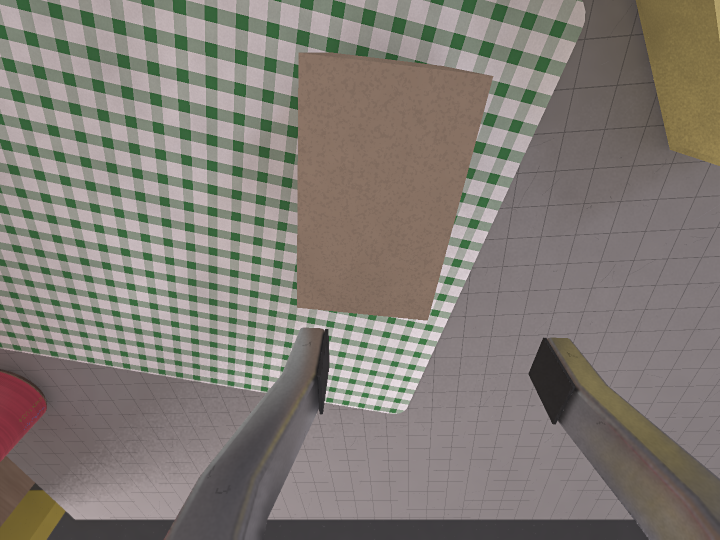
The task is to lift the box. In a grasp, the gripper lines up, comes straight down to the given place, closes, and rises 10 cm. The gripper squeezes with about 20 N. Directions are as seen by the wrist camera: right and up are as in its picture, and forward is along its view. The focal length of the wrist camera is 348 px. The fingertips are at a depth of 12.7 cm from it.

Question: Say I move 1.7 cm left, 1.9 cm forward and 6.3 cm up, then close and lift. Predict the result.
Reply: It's held firmly, and lifts cleanly.

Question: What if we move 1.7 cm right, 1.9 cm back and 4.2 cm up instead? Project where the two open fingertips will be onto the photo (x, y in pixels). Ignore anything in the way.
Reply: (378, 225) and (620, 234)

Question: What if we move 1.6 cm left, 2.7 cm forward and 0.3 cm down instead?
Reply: (298, 341) and (467, 348)

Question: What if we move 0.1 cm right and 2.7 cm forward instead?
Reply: (336, 334) and (506, 341)

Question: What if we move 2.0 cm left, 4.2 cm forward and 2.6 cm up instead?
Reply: (295, 275) and (449, 281)

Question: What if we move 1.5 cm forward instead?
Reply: (332, 339) and (516, 346)

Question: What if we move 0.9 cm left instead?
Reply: (304, 347) and (509, 356)

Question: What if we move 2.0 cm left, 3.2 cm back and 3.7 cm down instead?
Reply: (245, 509) and (521, 522)

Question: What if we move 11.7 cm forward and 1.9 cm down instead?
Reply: (343, 337) and (450, 341)
